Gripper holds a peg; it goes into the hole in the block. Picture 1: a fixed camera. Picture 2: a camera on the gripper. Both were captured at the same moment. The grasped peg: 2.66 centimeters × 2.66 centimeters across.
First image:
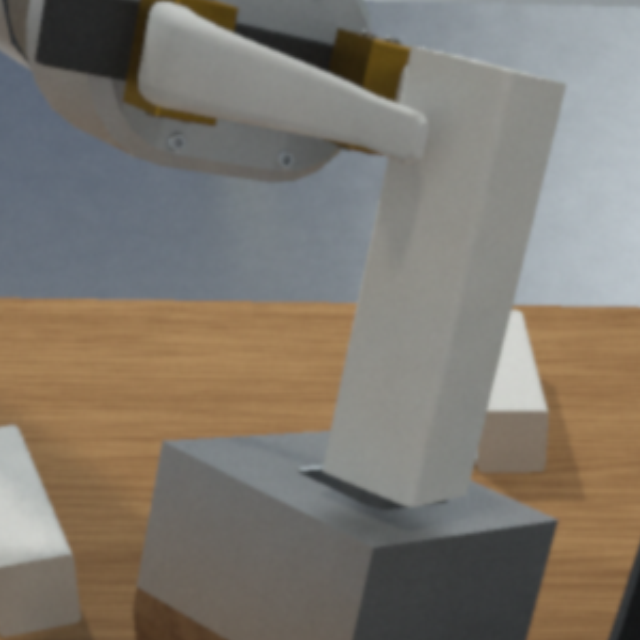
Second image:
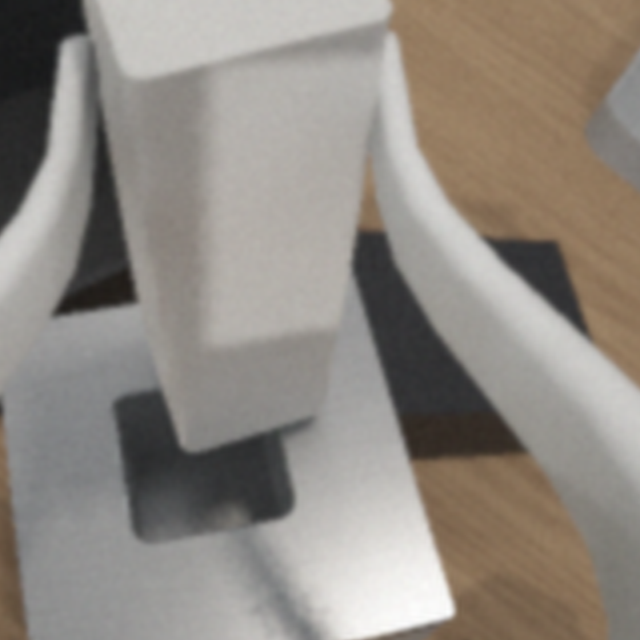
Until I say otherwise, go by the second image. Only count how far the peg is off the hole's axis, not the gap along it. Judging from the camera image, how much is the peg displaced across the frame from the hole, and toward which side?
7 mm toward the right
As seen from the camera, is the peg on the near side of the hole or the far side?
far
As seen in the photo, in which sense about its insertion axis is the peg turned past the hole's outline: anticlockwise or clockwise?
anticlockwise
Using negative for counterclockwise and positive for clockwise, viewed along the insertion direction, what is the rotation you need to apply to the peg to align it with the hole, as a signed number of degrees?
+7°
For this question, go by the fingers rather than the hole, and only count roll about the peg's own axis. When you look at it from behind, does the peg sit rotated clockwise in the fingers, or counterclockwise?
counterclockwise
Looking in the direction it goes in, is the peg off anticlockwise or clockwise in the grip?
anticlockwise
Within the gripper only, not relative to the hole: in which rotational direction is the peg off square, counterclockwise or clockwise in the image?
Counterclockwise
